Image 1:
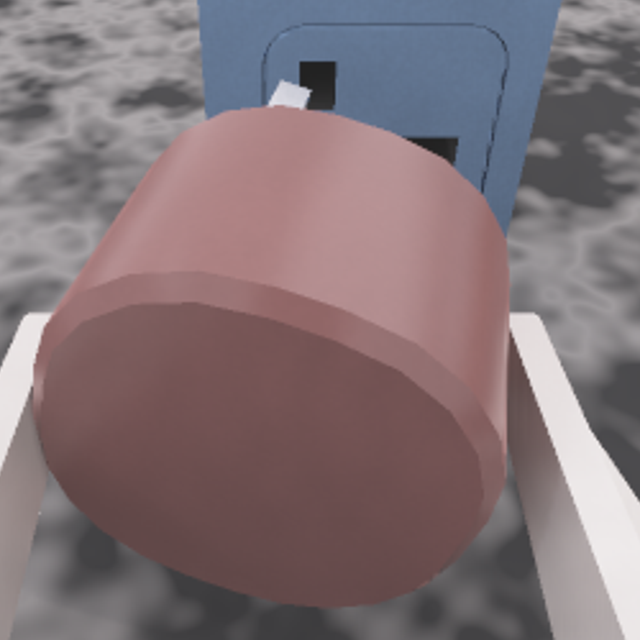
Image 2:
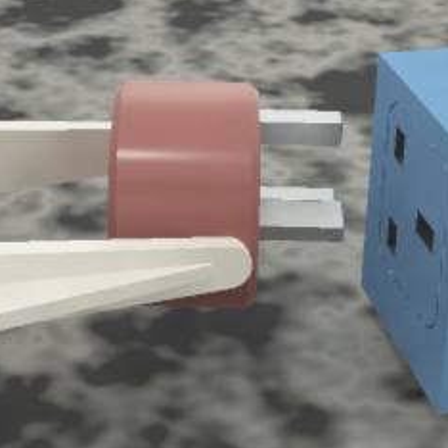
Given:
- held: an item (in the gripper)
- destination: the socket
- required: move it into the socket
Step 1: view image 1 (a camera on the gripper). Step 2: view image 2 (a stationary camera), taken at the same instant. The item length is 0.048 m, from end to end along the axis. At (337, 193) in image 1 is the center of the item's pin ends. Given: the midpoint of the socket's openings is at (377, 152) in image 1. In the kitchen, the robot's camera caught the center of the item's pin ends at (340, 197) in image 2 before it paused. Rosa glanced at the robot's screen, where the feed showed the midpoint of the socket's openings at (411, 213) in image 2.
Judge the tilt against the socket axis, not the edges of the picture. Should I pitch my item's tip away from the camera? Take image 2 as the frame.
Yes.

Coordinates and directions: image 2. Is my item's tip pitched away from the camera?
No.

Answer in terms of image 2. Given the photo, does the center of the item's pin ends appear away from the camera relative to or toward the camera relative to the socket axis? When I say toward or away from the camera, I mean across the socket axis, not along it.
away

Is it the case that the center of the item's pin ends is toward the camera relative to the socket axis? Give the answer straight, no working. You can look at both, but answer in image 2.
no

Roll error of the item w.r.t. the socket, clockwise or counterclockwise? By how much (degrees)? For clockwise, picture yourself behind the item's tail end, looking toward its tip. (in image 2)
13 degrees clockwise

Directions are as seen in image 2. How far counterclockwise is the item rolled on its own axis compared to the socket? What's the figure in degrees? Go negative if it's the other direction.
-13

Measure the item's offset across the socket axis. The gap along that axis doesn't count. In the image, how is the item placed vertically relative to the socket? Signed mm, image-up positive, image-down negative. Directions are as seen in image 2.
+4.7 mm

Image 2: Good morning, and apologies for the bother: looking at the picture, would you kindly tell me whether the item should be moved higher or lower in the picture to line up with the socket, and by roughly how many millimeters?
Lower, by 4.7 mm

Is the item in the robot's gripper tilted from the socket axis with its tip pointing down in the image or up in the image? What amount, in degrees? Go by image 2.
7 degrees down

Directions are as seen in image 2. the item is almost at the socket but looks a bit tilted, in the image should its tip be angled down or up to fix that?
its tip should be angled up.
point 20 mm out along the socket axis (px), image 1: (391, 230)
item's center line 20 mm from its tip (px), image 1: (308, 286)
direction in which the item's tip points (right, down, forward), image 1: [0.23, -0.64, 0.74]
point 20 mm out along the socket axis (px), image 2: (320, 221)
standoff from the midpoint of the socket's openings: 13.4 mm
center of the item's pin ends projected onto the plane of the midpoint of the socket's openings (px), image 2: (400, 191)
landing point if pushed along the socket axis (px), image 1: (333, 143)

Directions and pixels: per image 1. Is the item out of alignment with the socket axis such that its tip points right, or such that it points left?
right

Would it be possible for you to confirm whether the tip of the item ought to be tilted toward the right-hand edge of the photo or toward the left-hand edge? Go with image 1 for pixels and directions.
It ought to be tilted toward the left-hand edge.
